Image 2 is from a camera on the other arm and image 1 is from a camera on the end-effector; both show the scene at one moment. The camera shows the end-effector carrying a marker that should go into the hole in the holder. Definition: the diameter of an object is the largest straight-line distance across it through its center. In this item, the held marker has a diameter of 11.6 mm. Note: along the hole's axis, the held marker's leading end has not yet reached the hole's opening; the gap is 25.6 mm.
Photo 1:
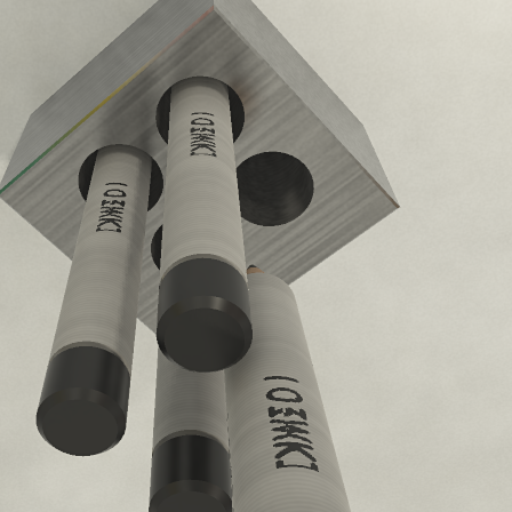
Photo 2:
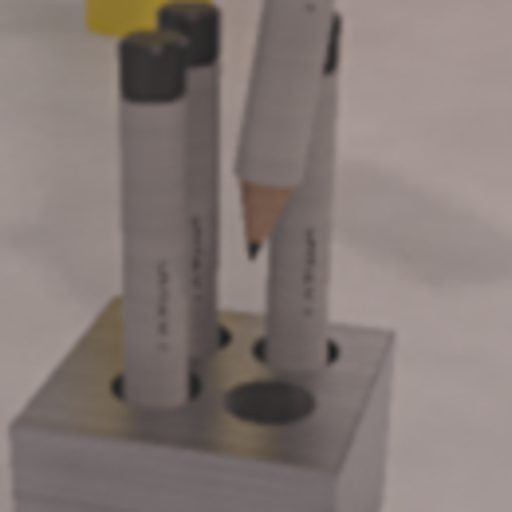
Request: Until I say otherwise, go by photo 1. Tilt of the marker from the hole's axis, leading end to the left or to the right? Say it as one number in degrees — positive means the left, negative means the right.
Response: 1
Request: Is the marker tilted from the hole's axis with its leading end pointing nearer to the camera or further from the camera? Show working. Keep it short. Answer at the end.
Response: If it were straight, the marker would be seen about 35° from end-on
It's seen about 24° from end-on
Its rear end leans 35 - 24 = 11° nearer to the camera, so its leading end points further from the camera
So: further
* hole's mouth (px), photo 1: (270, 189)
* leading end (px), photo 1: (252, 267)
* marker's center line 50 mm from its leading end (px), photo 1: (281, 453)
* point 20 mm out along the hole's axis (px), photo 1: (280, 245)
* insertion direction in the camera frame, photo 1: [0.02, -0.42, 0.91]
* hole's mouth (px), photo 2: (269, 402)
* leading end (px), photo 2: (251, 260)
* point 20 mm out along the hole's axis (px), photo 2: (271, 299)
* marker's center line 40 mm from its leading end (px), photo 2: (294, 27)
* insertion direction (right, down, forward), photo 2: [0.03, 0.89, 0.46]
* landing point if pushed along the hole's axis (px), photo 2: (248, 390)
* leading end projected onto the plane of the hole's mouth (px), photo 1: (243, 193)
